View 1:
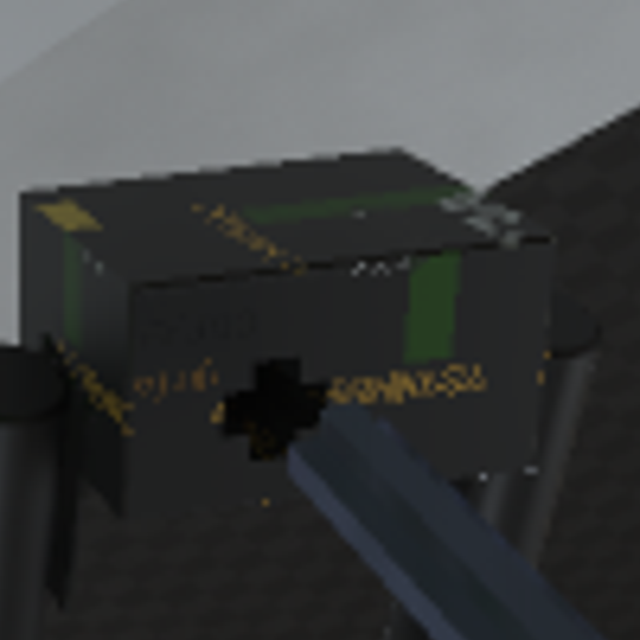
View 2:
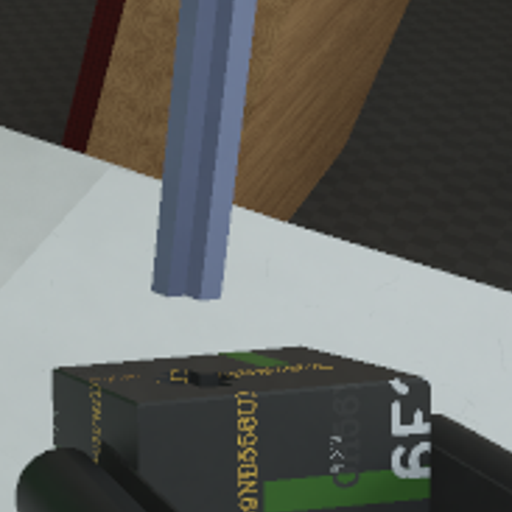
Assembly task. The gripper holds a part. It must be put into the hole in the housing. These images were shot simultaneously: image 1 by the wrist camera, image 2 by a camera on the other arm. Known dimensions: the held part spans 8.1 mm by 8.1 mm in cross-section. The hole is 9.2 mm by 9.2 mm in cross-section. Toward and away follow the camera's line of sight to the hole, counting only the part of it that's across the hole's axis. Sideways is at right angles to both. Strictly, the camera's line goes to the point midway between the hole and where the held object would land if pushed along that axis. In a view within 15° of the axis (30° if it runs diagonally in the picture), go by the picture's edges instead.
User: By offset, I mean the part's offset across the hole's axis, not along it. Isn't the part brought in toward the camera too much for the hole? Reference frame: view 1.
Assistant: Yes

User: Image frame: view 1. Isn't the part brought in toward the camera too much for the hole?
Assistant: Yes

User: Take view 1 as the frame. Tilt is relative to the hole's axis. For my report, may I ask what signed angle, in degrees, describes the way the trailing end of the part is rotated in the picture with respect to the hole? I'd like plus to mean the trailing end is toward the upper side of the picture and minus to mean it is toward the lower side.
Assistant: -5°

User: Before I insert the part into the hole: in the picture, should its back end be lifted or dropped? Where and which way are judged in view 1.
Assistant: Lifted

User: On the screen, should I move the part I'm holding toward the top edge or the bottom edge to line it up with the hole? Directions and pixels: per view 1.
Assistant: bottom

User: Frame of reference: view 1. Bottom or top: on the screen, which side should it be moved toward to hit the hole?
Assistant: bottom

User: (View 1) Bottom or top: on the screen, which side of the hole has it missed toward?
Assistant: top

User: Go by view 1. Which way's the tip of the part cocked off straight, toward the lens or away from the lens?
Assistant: Toward

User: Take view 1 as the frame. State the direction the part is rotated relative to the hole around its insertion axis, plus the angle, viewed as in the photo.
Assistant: counterclockwise, 8°

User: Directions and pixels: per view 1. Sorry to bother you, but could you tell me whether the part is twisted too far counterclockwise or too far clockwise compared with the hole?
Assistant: Counterclockwise
